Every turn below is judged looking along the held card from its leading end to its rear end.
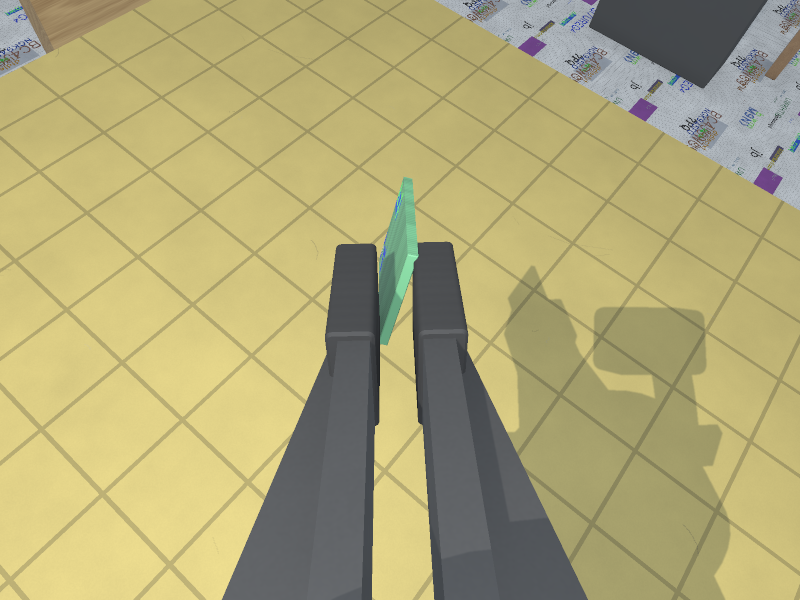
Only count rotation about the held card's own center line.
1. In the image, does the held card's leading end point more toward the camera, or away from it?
Away
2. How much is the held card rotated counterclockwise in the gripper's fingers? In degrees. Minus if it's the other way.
16
